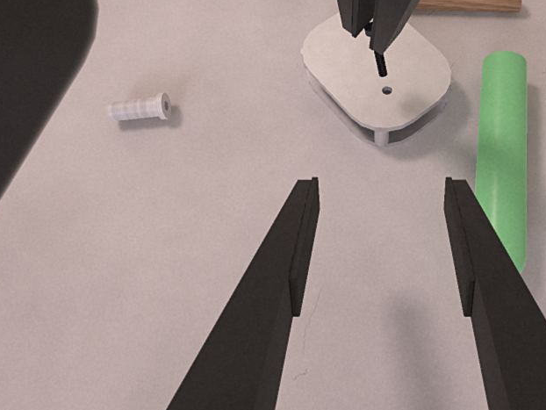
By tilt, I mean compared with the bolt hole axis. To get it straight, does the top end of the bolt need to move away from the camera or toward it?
Toward

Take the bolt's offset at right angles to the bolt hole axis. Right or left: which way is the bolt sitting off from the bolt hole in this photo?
left

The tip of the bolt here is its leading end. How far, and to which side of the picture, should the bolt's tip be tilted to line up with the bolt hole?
9° to the left

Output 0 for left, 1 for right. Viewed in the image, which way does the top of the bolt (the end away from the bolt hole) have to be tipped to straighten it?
1

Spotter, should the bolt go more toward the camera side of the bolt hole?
No

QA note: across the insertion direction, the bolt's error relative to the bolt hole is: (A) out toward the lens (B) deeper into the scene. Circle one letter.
A
